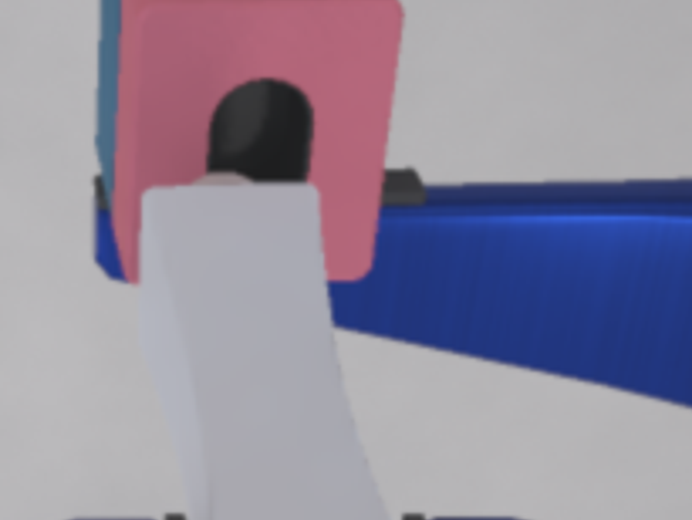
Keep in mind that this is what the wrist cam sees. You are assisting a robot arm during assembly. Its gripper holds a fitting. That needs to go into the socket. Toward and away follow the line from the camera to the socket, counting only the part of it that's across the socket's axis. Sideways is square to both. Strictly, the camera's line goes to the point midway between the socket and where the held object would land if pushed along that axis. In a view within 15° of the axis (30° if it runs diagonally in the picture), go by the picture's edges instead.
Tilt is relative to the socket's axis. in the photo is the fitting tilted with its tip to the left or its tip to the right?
right
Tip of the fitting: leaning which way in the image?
Right
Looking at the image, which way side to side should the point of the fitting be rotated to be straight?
Left
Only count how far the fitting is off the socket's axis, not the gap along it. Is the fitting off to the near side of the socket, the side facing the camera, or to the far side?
far
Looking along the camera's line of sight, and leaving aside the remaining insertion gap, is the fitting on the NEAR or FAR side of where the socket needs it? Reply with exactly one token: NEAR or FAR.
FAR
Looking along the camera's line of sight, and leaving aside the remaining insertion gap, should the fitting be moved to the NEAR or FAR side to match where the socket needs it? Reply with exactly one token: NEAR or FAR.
NEAR
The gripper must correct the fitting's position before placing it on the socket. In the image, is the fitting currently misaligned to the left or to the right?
To the left
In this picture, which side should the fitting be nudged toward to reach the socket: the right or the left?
It should be nudged toward the right.
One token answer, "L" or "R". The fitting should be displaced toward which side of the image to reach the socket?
R
